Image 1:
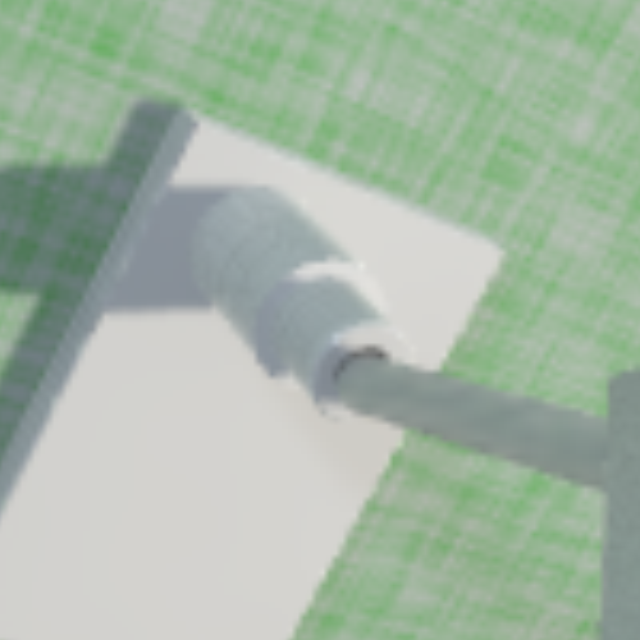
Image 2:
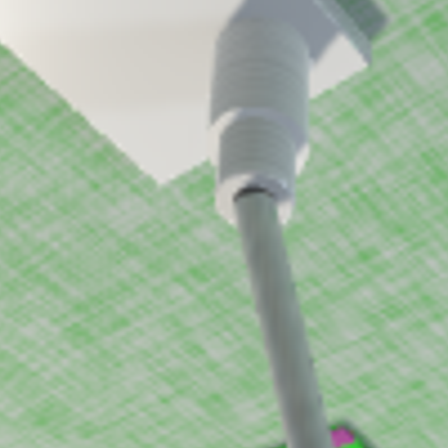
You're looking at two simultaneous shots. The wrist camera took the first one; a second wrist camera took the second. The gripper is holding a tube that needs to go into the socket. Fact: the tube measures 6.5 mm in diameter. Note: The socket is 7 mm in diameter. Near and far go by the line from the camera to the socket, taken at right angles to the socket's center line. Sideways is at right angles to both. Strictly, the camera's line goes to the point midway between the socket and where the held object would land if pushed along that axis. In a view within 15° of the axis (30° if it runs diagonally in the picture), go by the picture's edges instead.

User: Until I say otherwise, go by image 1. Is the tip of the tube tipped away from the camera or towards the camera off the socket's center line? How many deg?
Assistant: Away, 10°

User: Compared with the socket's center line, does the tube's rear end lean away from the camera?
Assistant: No

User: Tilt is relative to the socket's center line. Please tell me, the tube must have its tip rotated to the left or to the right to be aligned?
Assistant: To the right.

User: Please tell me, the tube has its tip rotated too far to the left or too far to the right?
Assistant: Too far to the left.

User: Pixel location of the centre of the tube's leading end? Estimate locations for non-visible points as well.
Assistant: (363, 383)

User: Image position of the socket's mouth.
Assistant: (364, 375)

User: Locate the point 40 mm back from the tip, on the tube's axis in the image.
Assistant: (575, 446)

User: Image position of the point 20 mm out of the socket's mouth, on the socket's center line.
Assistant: (441, 463)

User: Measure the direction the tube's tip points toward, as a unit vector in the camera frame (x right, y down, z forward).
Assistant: [-0.58, -0.17, 0.80]

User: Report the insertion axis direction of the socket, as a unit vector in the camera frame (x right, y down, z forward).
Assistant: [-0.47, -0.47, 0.74]

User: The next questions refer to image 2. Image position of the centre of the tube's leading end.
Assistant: (254, 205)

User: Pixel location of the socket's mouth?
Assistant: (254, 203)

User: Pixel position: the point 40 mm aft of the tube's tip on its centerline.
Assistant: (309, 441)

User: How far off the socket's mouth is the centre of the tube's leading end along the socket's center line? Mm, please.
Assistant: 1 mm

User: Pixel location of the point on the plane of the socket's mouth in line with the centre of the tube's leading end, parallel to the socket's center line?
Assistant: (254, 200)

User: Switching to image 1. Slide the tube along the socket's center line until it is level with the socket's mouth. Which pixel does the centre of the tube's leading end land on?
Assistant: (359, 378)
